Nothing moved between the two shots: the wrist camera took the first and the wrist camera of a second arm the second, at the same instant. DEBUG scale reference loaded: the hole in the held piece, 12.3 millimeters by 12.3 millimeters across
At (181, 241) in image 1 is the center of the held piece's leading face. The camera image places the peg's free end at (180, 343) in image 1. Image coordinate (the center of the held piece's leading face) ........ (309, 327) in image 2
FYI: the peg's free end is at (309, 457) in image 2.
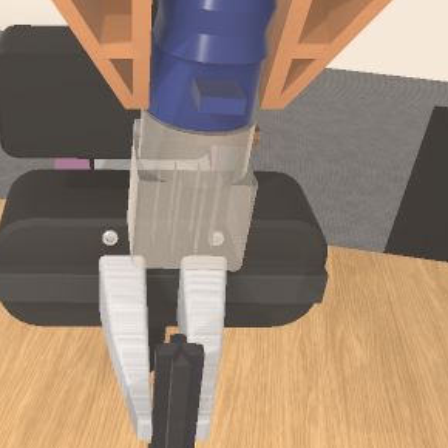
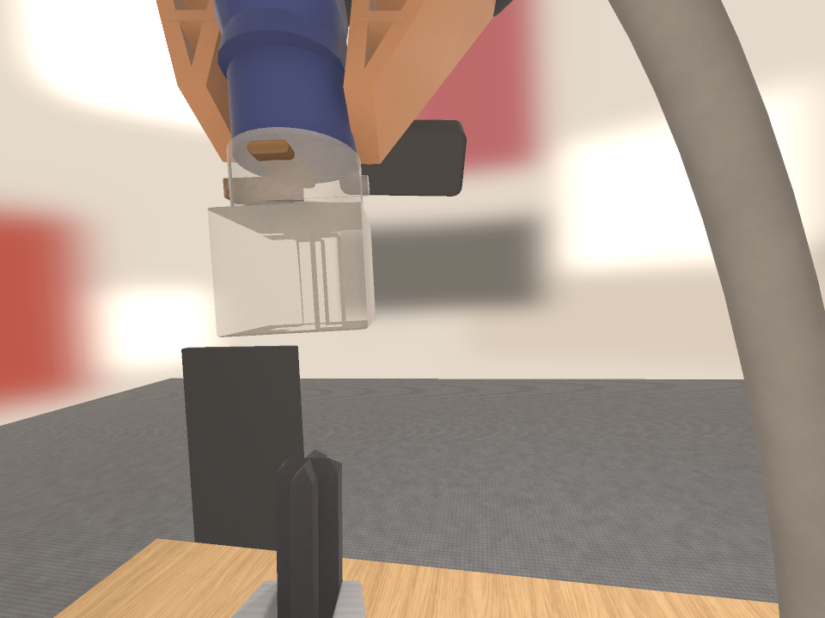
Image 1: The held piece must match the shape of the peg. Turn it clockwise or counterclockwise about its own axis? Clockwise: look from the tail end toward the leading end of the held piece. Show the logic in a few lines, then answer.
Across its leading end, its midline runs from (129, 239) to (232, 243)
Matched to the peg, that would run from (129, 238) to (232, 244)
So it's rolled about 2° counterclockwise
Final answer: Clockwise

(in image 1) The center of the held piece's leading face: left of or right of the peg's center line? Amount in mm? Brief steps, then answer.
Leading end at (181, 241), peg at (180, 343)
Gap along the axis ≈ 24.9 mm
Pushed straight on, it lands at (174, 333)
Its miss has a component of 6.7 px left
Scale that way ≈ 4.27 px/mm
Offset = 6.7 / 4.27 = 1.6 mm
Final answer: 1.6 mm left

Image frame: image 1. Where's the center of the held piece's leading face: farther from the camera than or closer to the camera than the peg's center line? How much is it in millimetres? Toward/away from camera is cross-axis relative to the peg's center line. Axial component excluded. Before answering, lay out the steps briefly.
Image 1: leading end at (181, 241), peg at (180, 343)
Image 2: leading end at (309, 327), peg at (309, 457)
Let g be the gap along the axis, d the offset away from image 1's camera, and s the offset to the right in image 1
s ≈ -1.6 mm
In image 1 it looks 21.6 mm out along the axis: 0.78 g + 0.63 d = 21.6
In image 2 it looks 21.3 mm out along the axis: 0.92 g - 0.37 d + 0.15 s = 21.3
Solving: g = 24.8 mm, d = 3.5 mm
Final answer: 3.5 mm farther

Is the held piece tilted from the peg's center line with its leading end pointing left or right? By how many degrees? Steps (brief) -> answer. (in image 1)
Leading end at (181, 241)
30 mm back along its center line: (200, 100)
If it were straight, that would be at (191, 100)
The difference has a component of 8.5 px right
At about 5.43 px/mm, that's 8.5 / 5.43 = 1.6 mm
Its tail end leans asin(1.6 / 30) = 3° that way, so its leading end points left
Final answer: 3° left

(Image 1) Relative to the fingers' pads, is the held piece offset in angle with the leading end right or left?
Left
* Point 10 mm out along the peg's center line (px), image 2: (309, 405)
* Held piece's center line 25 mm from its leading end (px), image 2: (299, 182)
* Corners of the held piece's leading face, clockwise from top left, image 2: (212, 337), (267, 325), (376, 319), (368, 329)
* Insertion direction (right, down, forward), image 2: [0.00, 1.00, 0.03]
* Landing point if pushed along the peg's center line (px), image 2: (310, 467)
